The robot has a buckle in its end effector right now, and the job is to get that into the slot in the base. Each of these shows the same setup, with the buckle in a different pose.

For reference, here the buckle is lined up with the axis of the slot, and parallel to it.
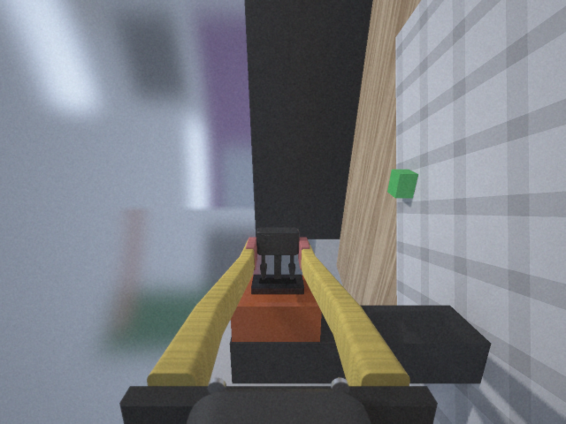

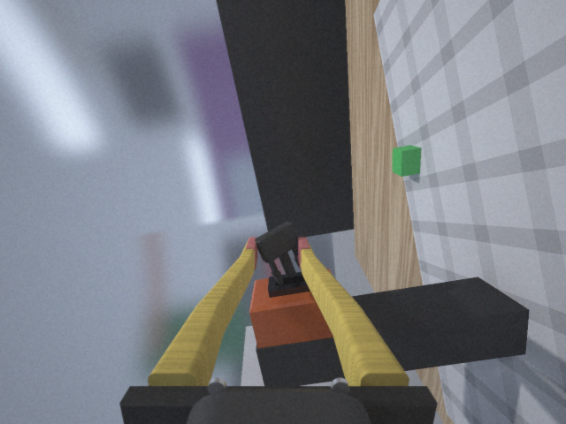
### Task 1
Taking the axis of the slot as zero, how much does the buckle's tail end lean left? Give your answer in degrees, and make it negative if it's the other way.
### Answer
11
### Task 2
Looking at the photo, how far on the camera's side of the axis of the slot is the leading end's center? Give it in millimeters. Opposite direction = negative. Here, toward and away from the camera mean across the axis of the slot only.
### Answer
-2.8
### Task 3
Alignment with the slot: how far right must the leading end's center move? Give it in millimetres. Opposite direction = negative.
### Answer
1.0
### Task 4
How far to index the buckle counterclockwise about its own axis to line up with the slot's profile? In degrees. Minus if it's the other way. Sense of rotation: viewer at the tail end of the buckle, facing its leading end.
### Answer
-29
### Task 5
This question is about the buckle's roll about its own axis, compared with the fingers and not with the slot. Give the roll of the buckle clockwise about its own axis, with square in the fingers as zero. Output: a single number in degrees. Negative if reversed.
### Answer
-29
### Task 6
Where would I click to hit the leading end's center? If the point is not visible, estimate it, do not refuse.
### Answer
[291, 275]
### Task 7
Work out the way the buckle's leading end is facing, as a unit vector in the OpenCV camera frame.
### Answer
[0.36, 0.91, 0.22]
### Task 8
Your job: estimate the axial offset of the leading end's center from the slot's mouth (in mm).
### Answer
2.6

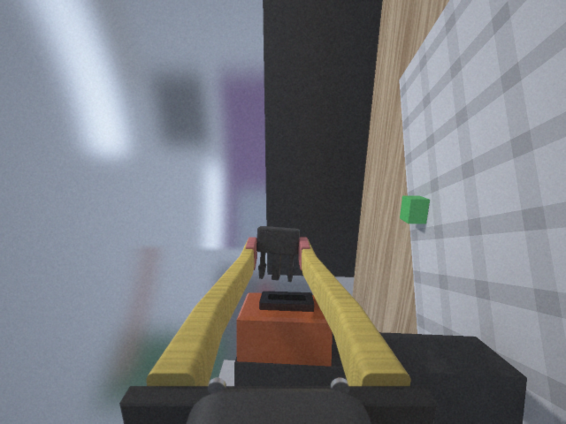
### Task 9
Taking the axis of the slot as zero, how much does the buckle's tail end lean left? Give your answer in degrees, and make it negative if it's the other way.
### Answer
-3
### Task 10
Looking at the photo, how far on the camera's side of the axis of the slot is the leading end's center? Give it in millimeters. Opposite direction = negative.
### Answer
-1.2
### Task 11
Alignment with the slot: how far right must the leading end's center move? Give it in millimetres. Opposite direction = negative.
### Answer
8.6
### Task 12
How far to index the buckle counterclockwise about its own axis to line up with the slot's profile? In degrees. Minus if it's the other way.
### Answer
5
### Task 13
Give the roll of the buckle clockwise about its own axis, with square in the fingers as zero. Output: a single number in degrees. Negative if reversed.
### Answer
8
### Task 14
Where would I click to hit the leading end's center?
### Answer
[275, 278]
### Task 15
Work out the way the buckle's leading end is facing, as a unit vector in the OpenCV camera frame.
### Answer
[-0.06, 1.00, 0.08]
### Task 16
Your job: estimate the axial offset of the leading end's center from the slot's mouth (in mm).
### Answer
14.3

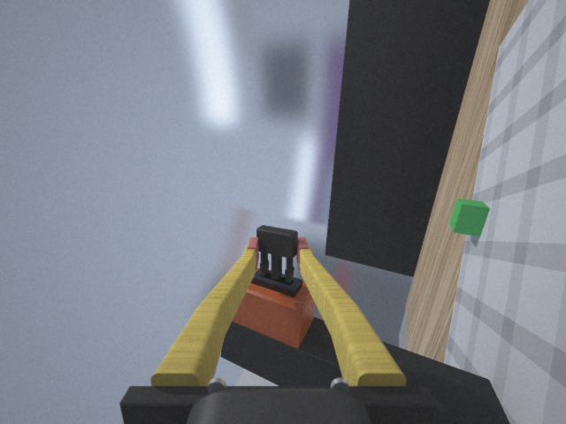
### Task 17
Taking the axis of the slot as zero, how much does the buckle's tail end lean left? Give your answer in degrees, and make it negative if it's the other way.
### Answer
5
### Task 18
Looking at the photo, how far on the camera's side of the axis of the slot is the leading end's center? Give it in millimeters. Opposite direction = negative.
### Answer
11.1
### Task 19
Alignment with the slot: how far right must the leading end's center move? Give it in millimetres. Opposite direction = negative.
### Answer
0.2
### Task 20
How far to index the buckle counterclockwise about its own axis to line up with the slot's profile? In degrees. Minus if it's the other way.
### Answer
3
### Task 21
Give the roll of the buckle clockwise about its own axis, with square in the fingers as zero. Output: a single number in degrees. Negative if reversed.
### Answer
28
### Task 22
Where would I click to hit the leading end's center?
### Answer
[276, 276]
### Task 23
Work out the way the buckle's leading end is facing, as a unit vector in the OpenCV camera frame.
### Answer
[0.00, 0.97, 0.25]
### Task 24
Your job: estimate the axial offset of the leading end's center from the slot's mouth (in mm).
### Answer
7.1

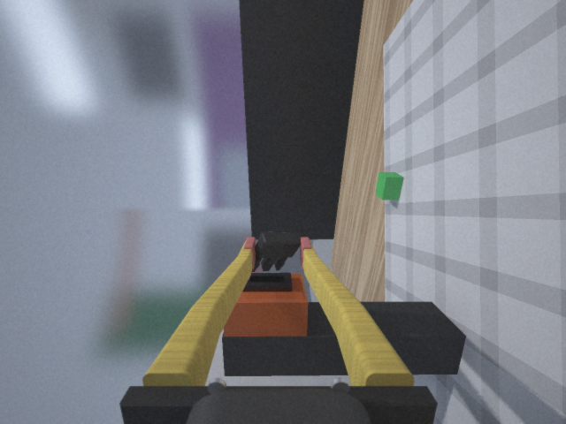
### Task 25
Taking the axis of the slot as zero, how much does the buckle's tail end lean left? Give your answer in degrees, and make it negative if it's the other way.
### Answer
-21
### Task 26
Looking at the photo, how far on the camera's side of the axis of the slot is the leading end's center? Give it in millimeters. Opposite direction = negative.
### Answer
0.8
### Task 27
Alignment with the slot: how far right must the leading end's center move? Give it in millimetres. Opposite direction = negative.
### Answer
2.4
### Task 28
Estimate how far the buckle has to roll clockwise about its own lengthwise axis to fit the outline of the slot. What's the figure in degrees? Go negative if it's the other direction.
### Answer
22
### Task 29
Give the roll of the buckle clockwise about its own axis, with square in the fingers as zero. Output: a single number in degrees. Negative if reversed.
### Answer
-17
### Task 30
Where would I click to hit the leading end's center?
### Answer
[264, 267]
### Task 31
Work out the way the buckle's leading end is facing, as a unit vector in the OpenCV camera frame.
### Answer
[-0.37, 0.70, 0.61]
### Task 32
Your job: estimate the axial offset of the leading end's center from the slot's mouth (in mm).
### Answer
11.4

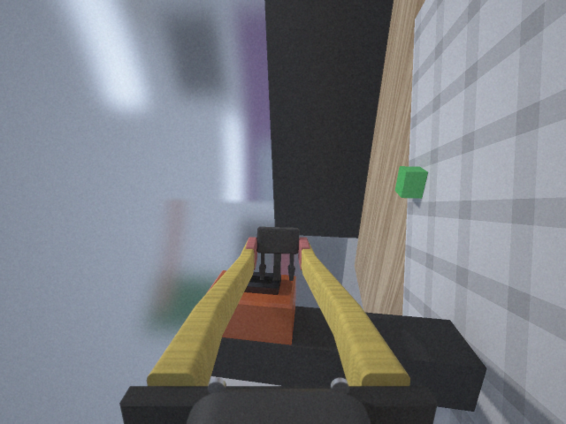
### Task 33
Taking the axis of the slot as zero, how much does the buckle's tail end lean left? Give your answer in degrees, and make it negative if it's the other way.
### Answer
-3
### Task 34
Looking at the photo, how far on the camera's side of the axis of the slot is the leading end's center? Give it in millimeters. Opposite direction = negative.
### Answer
3.5
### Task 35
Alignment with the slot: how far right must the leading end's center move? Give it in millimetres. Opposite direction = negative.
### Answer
-17.2
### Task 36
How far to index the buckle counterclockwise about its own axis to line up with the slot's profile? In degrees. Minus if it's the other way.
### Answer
-8
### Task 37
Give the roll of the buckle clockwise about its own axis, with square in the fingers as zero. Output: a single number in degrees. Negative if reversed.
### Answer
0
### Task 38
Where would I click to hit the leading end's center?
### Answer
[276, 278]
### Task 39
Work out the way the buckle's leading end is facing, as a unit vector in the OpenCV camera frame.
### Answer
[-0.03, 1.00, 0.05]
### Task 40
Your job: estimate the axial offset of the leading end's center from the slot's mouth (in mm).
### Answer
1.6

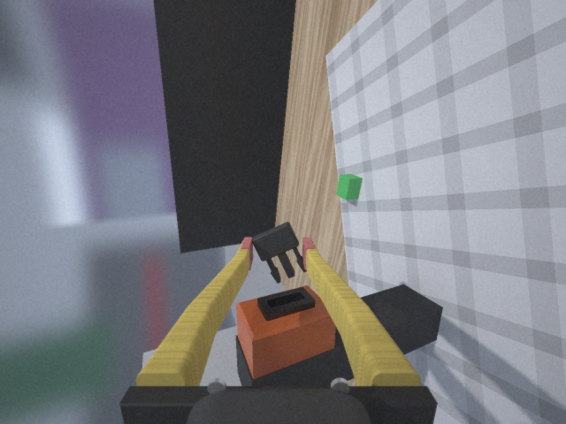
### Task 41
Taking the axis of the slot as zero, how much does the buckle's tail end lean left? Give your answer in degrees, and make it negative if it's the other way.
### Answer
26
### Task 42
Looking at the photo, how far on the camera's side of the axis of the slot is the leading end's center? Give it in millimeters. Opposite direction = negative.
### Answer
-7.1
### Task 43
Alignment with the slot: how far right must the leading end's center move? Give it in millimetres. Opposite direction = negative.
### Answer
-4.2
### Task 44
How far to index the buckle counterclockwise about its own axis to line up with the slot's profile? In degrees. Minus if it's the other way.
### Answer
25
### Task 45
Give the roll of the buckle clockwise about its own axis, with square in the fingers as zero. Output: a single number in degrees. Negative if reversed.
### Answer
4
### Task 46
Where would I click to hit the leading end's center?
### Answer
[292, 275]
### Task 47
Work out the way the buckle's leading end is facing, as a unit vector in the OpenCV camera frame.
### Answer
[0.43, 0.90, 0.12]
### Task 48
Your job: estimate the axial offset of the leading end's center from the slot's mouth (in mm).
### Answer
16.5

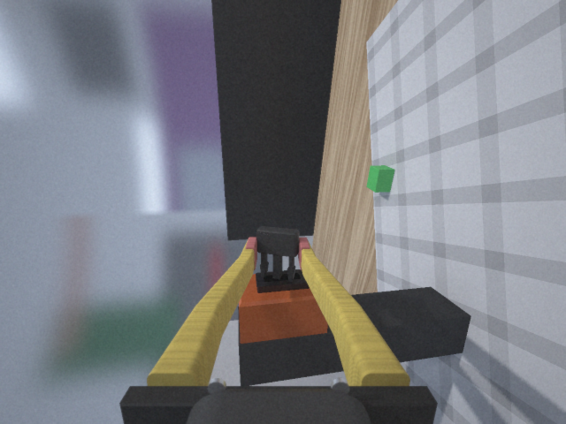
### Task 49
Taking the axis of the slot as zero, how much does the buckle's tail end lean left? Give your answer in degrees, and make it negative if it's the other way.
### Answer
0
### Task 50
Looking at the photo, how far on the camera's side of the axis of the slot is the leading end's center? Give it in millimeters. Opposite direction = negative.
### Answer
0.5
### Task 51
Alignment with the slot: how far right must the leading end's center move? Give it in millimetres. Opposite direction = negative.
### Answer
3.3
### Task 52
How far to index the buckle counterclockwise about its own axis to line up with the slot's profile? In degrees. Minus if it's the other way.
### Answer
26
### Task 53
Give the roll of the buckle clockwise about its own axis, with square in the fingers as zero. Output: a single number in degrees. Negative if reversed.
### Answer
17
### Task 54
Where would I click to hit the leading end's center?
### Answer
[277, 276]
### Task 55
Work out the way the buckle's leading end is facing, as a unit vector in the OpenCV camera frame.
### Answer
[0.00, 0.97, 0.25]
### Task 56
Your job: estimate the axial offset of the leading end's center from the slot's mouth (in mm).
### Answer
0.8
